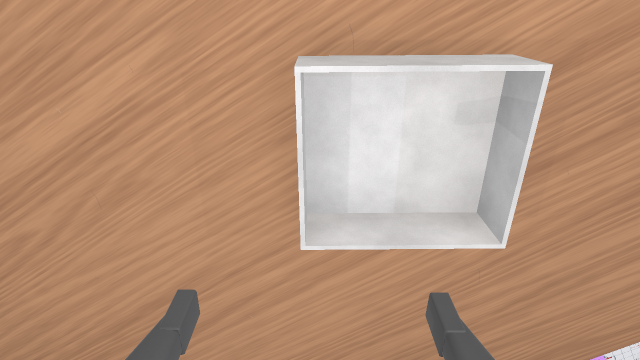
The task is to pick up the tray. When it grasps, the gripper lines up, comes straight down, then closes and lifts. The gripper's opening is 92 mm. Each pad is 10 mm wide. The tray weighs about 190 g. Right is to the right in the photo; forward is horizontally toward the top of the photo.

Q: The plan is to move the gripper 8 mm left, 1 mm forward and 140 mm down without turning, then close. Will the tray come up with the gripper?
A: No

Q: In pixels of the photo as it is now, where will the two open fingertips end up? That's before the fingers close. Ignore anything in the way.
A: [242, 163] and [365, 165]

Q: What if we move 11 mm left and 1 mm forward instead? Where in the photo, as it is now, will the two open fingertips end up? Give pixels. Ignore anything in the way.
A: [170, 300] and [400, 302]

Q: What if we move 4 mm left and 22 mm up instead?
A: [170, 347] and [433, 350]

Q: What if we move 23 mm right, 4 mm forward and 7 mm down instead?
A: [257, 281] and [478, 284]

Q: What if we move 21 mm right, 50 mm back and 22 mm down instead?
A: [265, 344] and [442, 345]

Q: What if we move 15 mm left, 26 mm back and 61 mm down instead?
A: [210, 258] and [368, 260]

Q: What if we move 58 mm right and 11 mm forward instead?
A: [343, 279] and [577, 282]
